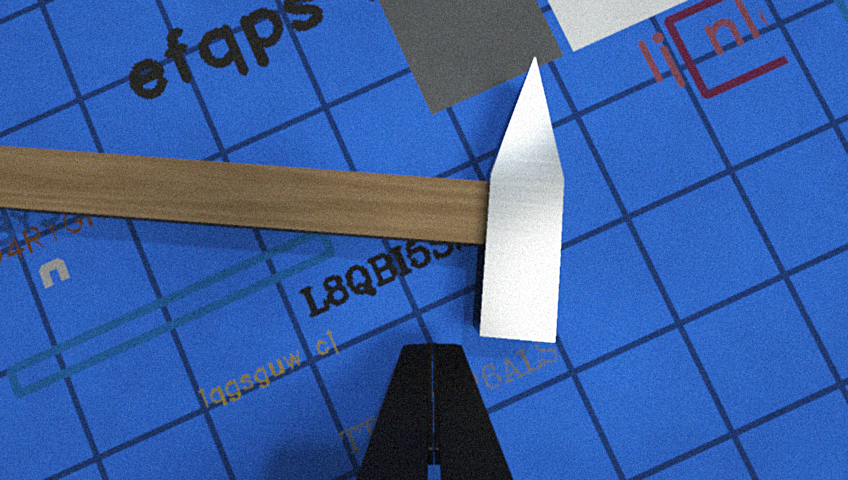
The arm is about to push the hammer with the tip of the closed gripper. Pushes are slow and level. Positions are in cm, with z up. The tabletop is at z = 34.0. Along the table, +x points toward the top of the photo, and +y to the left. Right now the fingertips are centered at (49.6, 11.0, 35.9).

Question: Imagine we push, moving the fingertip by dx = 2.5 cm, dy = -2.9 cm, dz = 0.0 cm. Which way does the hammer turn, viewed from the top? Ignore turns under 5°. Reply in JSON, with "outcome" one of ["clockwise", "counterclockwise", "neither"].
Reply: {"outcome": "counterclockwise"}

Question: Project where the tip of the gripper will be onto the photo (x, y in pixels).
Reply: (518, 274)

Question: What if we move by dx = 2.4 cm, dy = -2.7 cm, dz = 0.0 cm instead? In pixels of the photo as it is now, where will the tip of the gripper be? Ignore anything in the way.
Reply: (511, 277)

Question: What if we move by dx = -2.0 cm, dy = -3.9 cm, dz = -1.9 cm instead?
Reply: (537, 395)

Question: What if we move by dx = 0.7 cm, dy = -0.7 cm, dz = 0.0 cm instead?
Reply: (451, 330)

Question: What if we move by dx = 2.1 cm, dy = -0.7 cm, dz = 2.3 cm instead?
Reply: (458, 292)
